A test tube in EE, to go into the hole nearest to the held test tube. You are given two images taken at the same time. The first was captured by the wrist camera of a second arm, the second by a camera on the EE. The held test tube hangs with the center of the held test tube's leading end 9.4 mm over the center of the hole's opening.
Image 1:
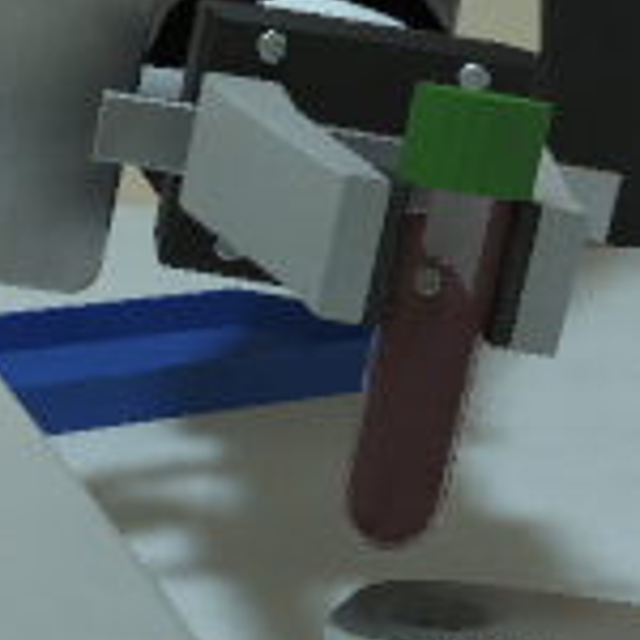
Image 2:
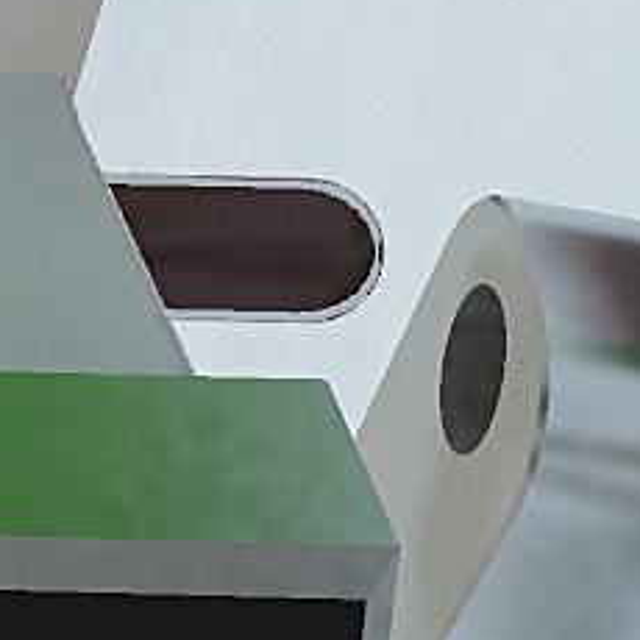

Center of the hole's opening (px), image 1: [437, 613]
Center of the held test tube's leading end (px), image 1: [380, 547]
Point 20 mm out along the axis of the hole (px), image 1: [447, 461]
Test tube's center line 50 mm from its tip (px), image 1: [470, 154]
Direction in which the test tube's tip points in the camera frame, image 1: [-0.15, 0.95, 0.26]
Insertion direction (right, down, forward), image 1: [0.01, 0.97, 0.24]
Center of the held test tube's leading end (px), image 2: [381, 252]
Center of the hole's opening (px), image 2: [471, 369]
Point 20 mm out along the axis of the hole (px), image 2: [250, 331]
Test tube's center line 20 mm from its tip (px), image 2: [155, 247]
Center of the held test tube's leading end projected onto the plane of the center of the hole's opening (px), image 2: [485, 270]
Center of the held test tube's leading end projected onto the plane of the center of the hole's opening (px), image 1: [376, 619]

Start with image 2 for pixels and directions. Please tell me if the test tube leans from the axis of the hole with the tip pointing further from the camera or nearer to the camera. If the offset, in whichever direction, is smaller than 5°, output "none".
none

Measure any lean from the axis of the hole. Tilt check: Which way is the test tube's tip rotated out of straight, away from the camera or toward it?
The tip is rotated 3° toward the camera.

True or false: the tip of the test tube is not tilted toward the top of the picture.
False

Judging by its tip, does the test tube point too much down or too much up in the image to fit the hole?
up

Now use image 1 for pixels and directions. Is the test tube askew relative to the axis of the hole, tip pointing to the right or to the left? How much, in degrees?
Left, 9°
